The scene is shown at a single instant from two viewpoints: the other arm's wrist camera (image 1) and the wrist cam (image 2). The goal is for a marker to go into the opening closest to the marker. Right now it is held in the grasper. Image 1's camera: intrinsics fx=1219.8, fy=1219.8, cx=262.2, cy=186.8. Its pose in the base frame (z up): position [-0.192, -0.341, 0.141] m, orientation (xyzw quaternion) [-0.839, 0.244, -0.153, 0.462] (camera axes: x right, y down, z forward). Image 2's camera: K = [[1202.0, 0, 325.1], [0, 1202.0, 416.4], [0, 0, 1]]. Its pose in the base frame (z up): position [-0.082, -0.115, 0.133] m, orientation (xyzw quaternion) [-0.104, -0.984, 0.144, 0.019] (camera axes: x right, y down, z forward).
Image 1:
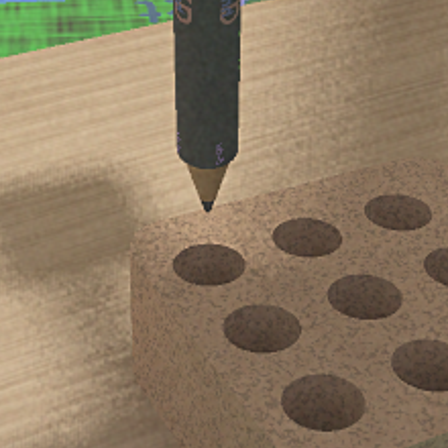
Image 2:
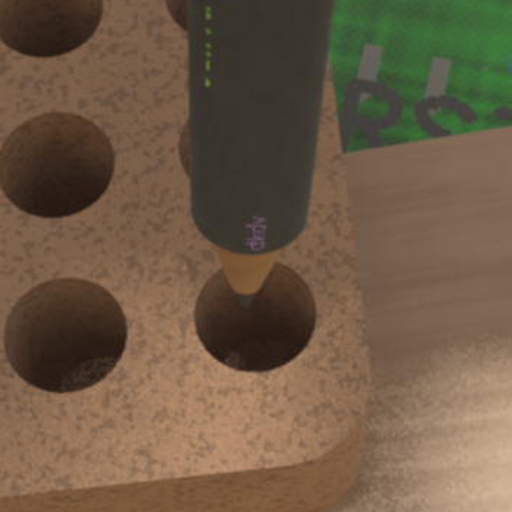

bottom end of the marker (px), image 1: [207, 210]
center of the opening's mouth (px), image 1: [209, 264]
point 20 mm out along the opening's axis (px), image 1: [210, 180]
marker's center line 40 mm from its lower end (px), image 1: [207, 53]
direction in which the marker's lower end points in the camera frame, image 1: [-0.03, 0.71, 0.70]
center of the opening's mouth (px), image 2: [255, 314]
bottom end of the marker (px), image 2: [244, 302]
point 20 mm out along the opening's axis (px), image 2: [246, 244]
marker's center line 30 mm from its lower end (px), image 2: [254, 116]
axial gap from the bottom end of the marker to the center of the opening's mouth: 11 mm
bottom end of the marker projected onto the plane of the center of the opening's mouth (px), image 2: [249, 337]
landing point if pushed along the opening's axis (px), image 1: [207, 255]

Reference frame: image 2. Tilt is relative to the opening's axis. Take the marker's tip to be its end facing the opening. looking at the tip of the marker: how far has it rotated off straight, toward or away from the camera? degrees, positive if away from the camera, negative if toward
-11.0°

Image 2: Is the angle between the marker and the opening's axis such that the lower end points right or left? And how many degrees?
left, 6.3 degrees

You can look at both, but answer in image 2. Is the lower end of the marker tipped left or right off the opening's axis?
left

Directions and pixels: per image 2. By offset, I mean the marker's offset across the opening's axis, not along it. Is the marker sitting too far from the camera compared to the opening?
No

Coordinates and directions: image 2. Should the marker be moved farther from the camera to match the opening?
Yes

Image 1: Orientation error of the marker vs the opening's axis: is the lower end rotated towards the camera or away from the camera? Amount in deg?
away, 12.7 degrees

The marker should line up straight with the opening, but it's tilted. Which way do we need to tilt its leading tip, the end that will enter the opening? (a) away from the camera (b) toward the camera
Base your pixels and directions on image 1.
b

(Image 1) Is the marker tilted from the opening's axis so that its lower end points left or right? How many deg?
right, 0.5 degrees
